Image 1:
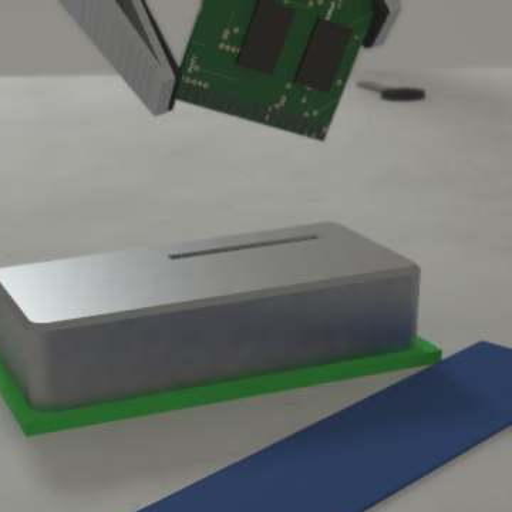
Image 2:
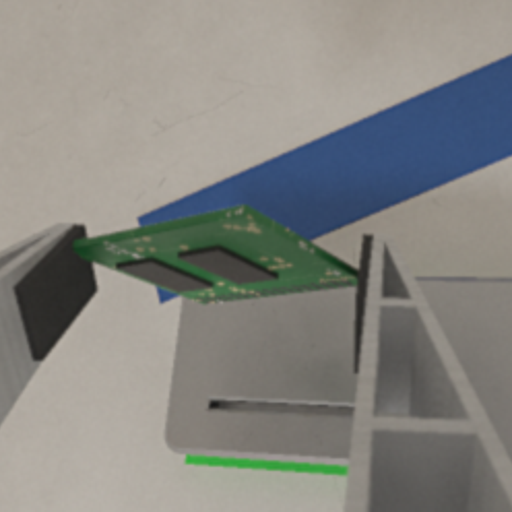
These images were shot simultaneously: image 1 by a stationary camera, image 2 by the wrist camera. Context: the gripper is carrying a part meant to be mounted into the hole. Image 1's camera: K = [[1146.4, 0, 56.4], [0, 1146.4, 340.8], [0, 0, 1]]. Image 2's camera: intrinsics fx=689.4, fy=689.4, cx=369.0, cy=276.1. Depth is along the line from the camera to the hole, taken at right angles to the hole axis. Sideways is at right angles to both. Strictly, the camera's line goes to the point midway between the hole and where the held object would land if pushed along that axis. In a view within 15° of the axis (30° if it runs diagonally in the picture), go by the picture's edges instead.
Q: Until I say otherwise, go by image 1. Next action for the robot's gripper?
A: Tilt the part's rear end 20° left and 5° to the near side, pivoting on its leading end. Move the part 19.8 mm to the far side. Then push it straight in.
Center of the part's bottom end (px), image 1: [248, 120]
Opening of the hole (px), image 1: [246, 246]
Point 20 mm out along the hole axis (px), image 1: [246, 162]
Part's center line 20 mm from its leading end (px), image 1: [283, 24]
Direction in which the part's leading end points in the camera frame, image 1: [-0.30, 0.90, 0.32]
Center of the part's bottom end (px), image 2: [280, 291]
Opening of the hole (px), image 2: [287, 407]
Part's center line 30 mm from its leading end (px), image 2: [147, 230]
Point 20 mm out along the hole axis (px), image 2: [254, 400]
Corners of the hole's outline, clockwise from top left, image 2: [208, 398], [371, 407], [370, 417], [207, 408]
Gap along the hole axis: 33.5 mm
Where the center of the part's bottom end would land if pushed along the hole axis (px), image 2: [328, 326]
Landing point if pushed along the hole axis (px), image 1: [248, 273]

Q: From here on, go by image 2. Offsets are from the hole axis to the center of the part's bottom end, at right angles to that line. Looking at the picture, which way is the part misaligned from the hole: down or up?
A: Up

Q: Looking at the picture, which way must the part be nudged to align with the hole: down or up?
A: Down
